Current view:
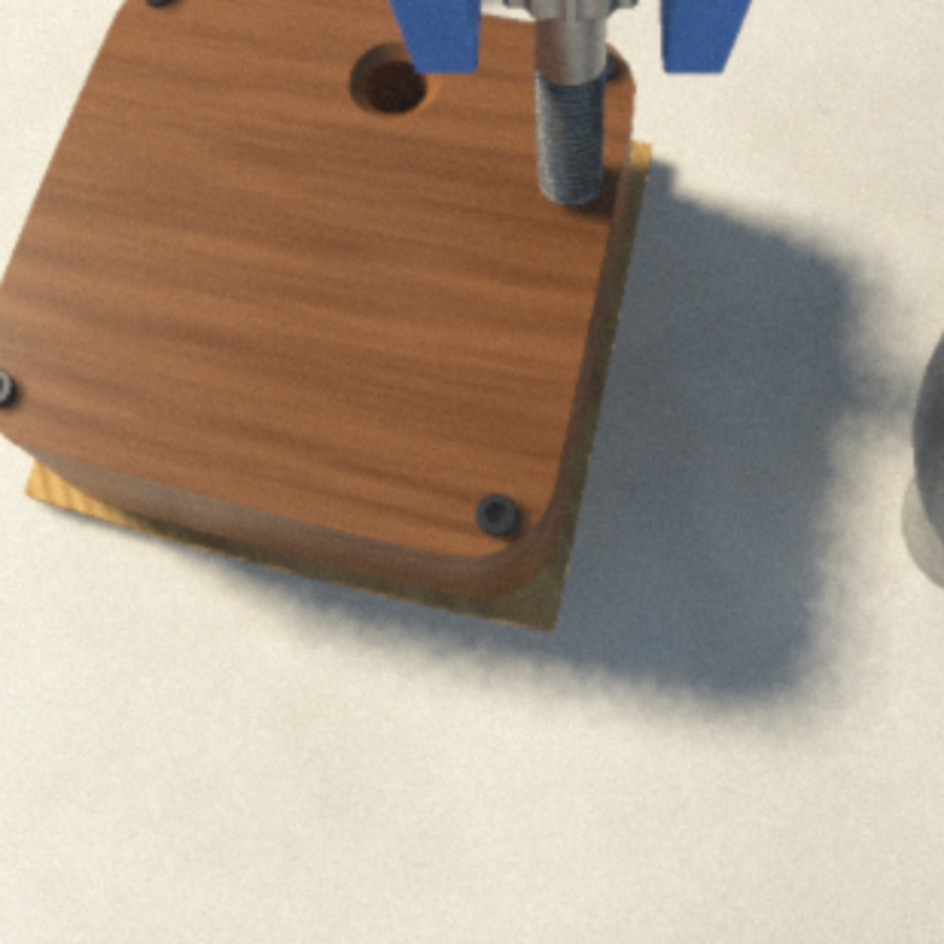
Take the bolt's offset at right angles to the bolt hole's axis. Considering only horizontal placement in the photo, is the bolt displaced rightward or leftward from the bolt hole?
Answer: It's displaced rightward.

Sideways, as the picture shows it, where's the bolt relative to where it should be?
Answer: Too far right

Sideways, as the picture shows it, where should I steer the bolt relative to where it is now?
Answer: Further left

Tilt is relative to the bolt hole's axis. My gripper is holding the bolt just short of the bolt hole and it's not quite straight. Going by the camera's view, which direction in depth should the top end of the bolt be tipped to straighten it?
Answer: Toward the camera

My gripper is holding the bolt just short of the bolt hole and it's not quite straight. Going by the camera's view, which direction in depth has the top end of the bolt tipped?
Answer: Away from the camera

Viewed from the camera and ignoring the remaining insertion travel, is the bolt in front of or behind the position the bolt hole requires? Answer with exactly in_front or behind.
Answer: in_front
